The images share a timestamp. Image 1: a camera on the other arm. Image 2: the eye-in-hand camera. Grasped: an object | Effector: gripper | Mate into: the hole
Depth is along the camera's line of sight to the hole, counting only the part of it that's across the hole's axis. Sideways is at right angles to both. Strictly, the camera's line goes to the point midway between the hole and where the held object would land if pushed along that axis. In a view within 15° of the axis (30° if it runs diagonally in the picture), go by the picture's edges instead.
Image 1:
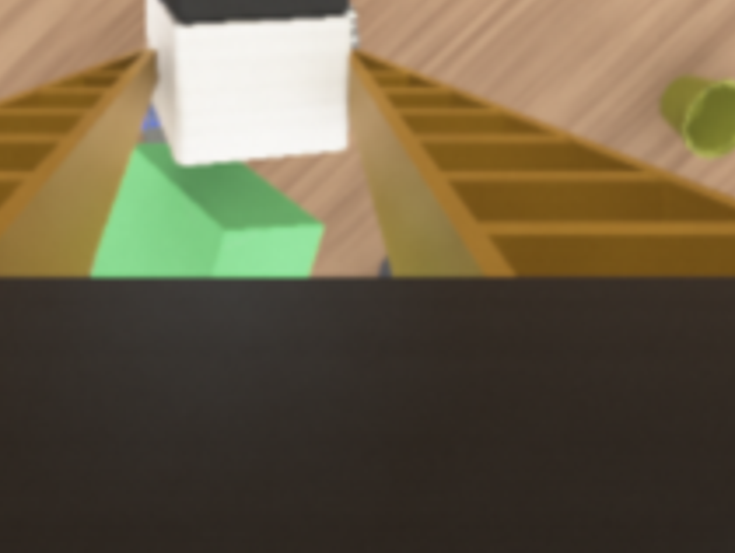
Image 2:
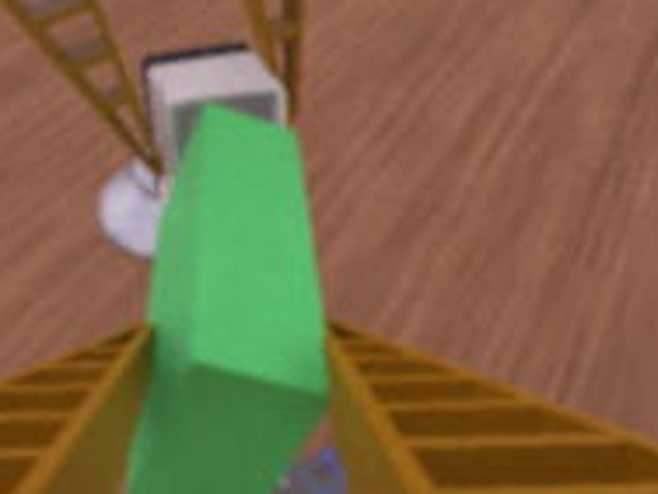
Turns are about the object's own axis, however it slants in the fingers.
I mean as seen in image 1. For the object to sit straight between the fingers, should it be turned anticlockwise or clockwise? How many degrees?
22° clockwise
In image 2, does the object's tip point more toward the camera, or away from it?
Away
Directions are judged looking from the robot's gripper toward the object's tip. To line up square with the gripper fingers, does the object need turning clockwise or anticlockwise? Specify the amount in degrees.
22° anticlockwise
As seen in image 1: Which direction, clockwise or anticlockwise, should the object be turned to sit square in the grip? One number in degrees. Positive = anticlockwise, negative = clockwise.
-22
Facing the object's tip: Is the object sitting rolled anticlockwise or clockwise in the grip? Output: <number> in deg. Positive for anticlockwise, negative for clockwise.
22
